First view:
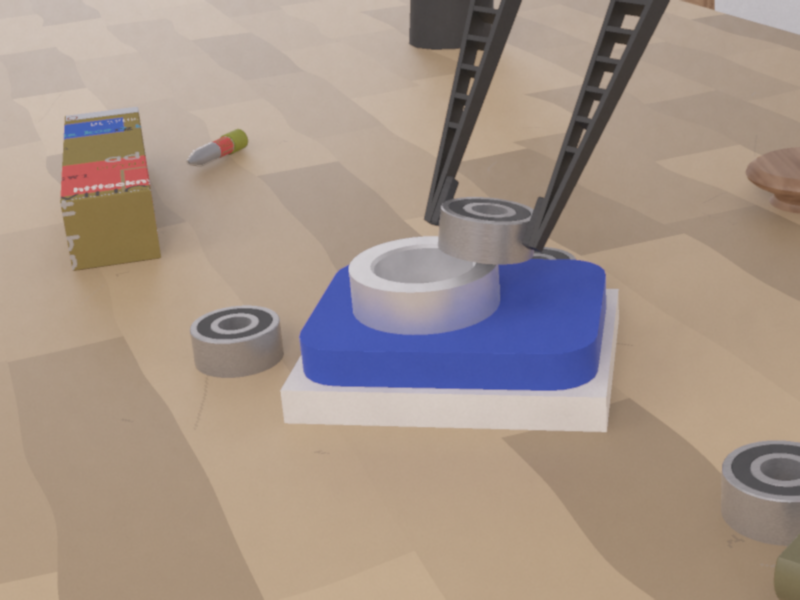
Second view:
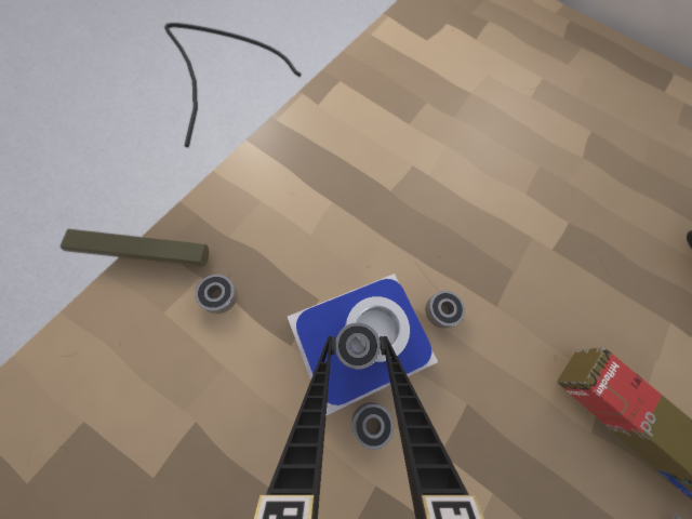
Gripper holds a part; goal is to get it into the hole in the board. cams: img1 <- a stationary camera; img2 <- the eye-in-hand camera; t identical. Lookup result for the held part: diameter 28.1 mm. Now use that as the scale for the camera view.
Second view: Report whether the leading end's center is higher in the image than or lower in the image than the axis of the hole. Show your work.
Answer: Leading end at (357, 344), hole at (378, 327)
Gap along the axis ≈ 2.5 mm
Pushed straight in, it lands at (356, 344)
Its miss has a component of 17.2 px toward the bottom of the picture
Scale that way ≈ 1.52 px/mm
Offset = 17.2 / 1.52 = 11.3 mm
Answer: lower
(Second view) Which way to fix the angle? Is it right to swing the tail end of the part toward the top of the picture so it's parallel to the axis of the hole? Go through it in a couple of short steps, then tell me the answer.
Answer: Leading end at (357, 344)
10 mm back along its center line: (357, 345)
If it were straight, that would be at (359, 342)
The difference has a component of 2.3 px toward the bottom of the picture
At about 1.65 px/mm, that's 2.3 / 1.65 = 1.4 mm
Its tail end leans asin(1.4 / 10) = 8° that way, so its leading end points toward the top of the picture
Answer: yes
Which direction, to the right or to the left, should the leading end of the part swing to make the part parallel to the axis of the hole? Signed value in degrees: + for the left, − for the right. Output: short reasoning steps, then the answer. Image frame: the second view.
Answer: Leading end at (357, 344)
10 mm back along its center line: (357, 345)
If it were straight, that would be at (359, 342)
The difference has a component of 1.4 px to the left
At about 1.6 px/mm, that's 1.4 / 1.6 = 0.9 mm
Its tail end leans asin(0.9 / 10) = 5° that way, so its leading end points to the right
Answer: 5
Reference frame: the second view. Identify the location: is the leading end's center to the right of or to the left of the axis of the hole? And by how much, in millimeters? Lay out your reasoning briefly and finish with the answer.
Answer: Leading end at (357, 344), hole at (378, 327)
Gap along the axis ≈ 2.5 mm
Pushed straight in, it lands at (356, 344)
Its miss has a component of 21.6 px to the left
Scale that way ≈ 1.48 px/mm
Offset = 21.6 / 1.48 = 14.6 mm
Answer: left, 14.6 mm
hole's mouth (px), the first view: (423, 262)
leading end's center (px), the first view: (485, 249)
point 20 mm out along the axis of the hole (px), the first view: (418, 197)
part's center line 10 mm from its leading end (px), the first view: (489, 216)
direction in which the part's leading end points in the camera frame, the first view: [-0.08, 0.94, 0.33]
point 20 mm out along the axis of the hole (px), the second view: (383, 323)
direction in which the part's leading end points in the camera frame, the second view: [0.01, 0.20, 0.98]
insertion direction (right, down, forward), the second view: [-0.08, 0.33, 0.94]
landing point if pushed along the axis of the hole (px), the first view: (486, 257)
